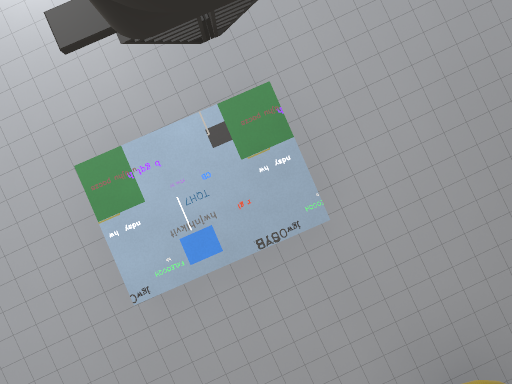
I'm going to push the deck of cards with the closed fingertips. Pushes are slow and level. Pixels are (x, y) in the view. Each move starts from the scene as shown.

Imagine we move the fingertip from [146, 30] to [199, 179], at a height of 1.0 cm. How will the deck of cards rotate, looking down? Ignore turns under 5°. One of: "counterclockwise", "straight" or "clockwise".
straight

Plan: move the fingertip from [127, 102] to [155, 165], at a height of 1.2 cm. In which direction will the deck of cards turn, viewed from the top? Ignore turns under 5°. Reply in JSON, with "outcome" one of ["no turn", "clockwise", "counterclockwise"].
{"outcome": "counterclockwise"}

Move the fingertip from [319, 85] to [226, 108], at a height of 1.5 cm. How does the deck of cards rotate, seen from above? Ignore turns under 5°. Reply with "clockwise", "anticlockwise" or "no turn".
anticlockwise

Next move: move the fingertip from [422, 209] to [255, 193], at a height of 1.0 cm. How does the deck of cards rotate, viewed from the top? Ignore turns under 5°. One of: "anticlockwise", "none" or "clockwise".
none

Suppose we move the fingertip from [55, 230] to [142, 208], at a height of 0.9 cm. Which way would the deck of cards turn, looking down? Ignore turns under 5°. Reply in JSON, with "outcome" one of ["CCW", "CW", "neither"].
{"outcome": "neither"}

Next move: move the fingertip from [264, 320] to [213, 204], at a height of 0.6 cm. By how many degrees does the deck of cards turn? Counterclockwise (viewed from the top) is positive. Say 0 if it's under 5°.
0
